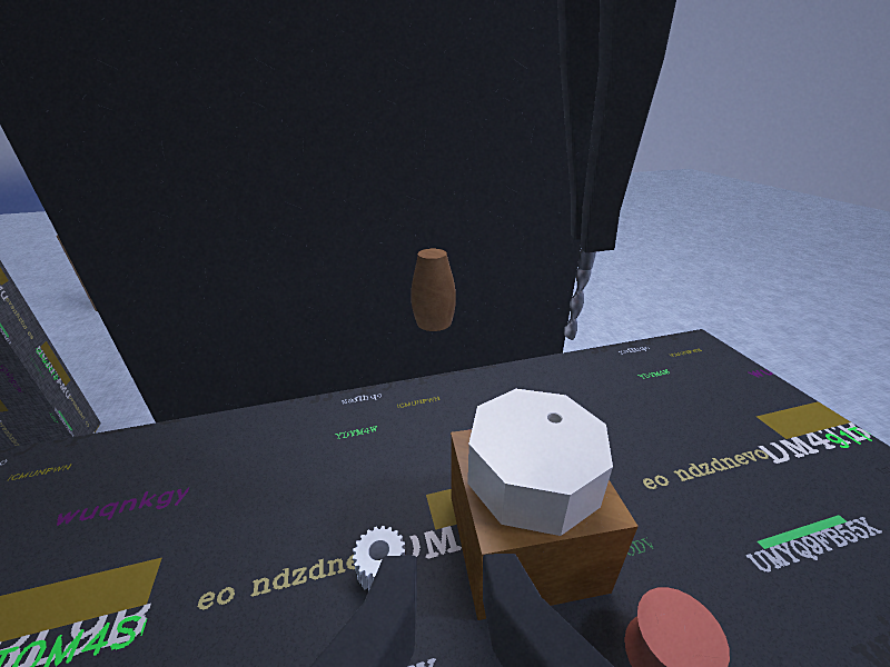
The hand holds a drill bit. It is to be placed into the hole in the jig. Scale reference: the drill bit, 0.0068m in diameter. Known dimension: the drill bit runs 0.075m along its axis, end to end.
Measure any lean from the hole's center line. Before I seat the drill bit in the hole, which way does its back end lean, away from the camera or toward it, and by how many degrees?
Toward the camera, by 7.1 degrees.
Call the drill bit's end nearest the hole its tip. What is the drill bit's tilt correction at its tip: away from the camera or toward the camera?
The tip needs 7.1° toward the camera.
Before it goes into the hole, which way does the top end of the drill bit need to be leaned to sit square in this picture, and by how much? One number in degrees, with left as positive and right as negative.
2.2°
